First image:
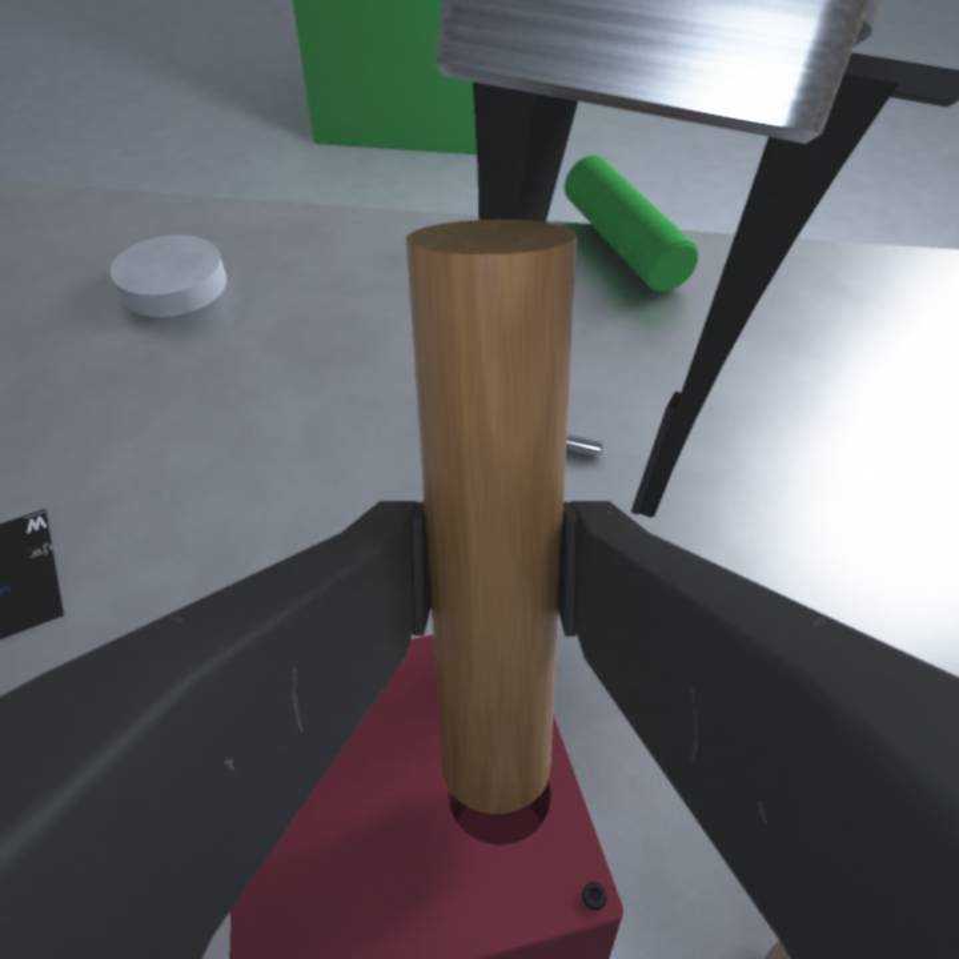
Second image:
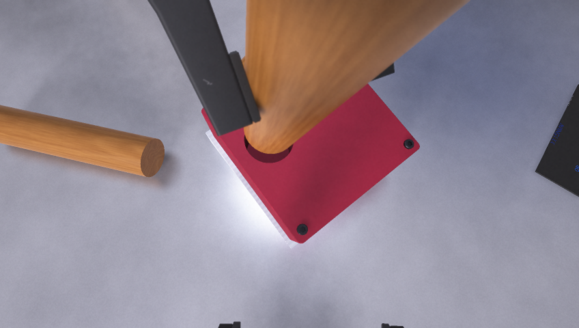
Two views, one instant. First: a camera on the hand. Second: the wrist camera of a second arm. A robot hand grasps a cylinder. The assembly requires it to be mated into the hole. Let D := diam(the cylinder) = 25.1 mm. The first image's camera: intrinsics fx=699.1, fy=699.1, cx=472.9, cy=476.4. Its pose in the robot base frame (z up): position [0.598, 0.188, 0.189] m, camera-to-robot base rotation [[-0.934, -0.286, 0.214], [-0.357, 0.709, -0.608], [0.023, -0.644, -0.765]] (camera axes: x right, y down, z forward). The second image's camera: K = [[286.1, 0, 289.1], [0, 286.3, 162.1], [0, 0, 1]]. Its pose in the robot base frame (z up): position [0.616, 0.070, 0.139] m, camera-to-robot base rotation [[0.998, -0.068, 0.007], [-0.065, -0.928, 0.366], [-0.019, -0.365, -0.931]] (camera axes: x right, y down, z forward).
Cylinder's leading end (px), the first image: (496, 764)
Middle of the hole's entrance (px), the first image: (499, 791)
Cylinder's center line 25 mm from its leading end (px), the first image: (495, 687)
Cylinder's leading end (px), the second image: (270, 127)
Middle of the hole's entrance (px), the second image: (269, 138)
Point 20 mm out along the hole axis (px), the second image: (270, 125)
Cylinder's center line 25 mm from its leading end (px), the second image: (277, 113)
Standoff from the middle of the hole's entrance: 14.8 mm
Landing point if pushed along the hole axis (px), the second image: (269, 136)
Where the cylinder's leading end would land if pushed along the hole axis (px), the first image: (496, 794)
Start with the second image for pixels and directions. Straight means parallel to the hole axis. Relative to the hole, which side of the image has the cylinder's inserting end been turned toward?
Left
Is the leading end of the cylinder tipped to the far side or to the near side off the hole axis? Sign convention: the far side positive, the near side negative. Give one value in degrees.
8.1
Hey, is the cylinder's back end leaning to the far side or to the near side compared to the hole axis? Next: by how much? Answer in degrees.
Near side, 8.1 deg
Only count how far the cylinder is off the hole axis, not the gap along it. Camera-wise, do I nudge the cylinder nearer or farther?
nearer
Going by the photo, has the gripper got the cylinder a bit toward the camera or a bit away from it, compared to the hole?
A bit away from the camera, 1.1 mm.
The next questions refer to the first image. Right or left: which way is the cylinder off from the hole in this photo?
It's off to the left.
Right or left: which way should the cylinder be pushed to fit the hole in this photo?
It should be pushed to the right.
